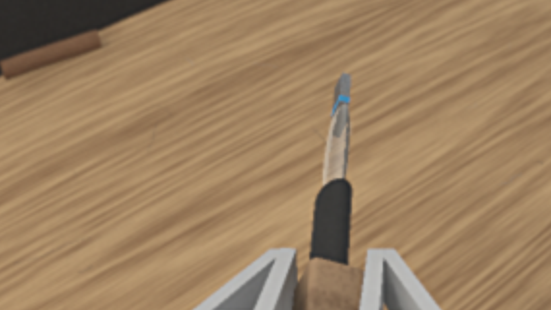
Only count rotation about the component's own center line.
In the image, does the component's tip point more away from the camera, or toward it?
Away

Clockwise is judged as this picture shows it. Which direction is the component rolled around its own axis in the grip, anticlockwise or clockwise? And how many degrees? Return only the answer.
Clockwise, 23°
